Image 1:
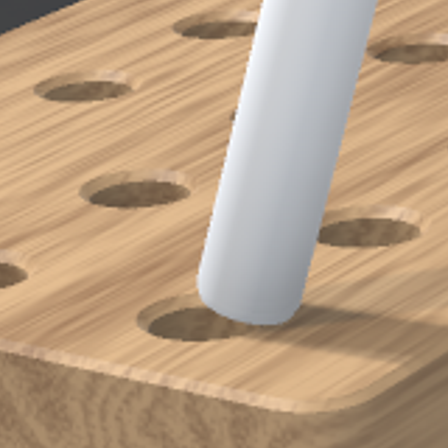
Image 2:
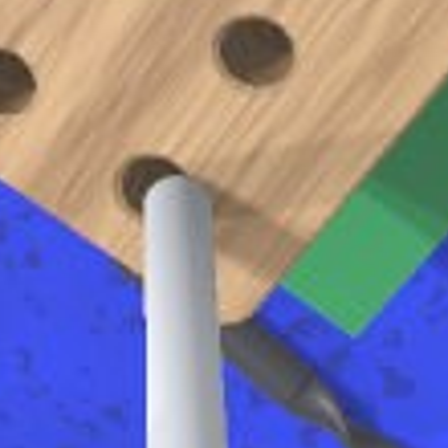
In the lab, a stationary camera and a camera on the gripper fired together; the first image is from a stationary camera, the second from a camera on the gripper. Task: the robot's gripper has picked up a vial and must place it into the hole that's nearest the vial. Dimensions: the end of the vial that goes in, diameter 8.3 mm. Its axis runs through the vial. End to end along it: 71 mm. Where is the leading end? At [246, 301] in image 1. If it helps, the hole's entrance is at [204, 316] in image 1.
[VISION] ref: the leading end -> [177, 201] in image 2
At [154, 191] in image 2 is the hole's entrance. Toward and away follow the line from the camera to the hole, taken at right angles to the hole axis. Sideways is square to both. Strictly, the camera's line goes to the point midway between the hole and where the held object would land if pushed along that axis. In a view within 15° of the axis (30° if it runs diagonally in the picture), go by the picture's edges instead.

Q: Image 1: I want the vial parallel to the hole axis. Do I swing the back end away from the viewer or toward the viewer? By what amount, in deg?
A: away, 6°

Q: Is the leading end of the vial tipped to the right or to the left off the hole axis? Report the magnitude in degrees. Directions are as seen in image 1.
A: left, 16°

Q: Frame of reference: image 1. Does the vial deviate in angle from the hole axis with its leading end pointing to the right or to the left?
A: left
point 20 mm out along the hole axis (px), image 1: [187, 77]
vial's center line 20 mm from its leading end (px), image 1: [301, 74]
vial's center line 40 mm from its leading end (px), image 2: [185, 395]
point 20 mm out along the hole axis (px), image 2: [108, 264]
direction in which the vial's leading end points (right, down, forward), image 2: [0.00, -0.70, 0.71]
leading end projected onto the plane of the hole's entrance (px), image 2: [179, 197]
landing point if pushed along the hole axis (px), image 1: [247, 316]

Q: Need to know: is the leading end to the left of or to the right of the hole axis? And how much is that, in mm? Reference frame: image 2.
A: right, 3.1 mm
